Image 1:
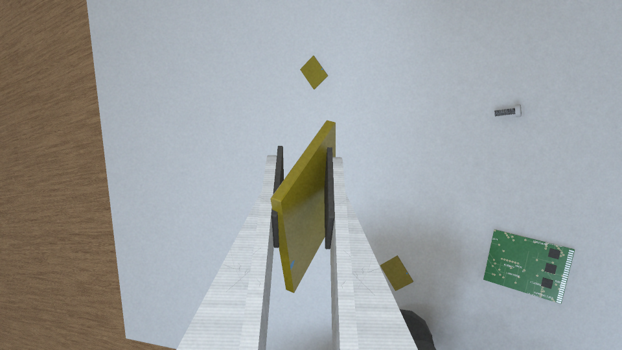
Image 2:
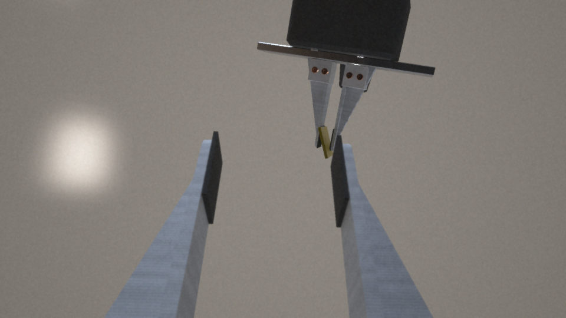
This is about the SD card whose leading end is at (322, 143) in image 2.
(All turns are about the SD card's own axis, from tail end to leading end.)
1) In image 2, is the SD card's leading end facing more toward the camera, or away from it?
Toward

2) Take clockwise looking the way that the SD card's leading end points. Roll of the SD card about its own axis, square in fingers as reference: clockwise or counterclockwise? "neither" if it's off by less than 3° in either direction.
Clockwise

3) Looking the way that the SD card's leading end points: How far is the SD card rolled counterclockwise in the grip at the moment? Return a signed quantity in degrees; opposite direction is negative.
-25

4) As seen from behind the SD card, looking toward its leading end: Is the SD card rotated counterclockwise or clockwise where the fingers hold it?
Clockwise
